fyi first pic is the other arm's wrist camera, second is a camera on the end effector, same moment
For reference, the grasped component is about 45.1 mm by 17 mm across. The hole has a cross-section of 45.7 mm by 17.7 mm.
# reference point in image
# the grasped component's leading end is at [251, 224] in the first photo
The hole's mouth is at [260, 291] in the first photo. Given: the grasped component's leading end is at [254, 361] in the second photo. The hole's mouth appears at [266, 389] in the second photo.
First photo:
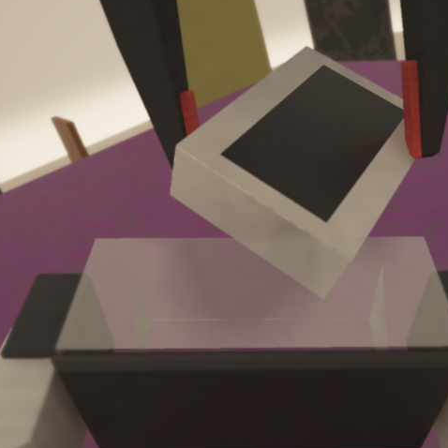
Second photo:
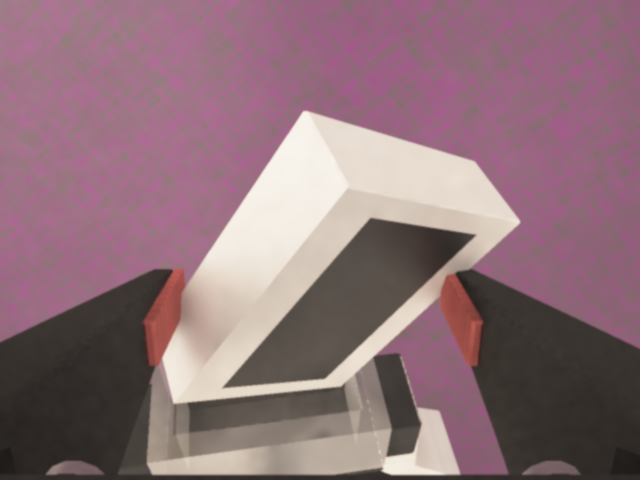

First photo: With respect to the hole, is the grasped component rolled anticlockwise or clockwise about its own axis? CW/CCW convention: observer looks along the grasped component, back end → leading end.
anticlockwise
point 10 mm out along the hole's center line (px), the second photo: [264, 367]
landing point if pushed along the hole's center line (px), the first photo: [250, 283]
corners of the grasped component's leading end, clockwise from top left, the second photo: [155, 332], [315, 329], [339, 386], [173, 404]
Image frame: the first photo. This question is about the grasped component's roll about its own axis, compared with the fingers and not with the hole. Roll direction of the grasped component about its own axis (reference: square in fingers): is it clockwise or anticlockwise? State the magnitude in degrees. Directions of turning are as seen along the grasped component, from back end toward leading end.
anticlockwise, 25°
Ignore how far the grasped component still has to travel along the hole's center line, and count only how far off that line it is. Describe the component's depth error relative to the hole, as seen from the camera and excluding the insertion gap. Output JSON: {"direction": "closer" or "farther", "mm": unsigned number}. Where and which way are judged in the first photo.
{"direction": "closer", "mm": 2.3}
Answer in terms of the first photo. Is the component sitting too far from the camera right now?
No
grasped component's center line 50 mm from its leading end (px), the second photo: [381, 218]
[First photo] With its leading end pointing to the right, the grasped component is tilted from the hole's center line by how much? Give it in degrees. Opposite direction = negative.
-32
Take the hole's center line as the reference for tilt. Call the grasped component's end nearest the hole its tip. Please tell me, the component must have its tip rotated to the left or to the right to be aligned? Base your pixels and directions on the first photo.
To the right.
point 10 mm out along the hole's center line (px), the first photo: [260, 253]
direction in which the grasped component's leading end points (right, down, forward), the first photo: [-0.52, 0.56, -0.64]
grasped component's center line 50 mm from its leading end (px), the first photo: [344, 121]
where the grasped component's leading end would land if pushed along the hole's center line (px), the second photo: [259, 398]
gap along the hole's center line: 0.0166 m
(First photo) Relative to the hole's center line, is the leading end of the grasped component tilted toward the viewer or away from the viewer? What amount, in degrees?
away, 1°
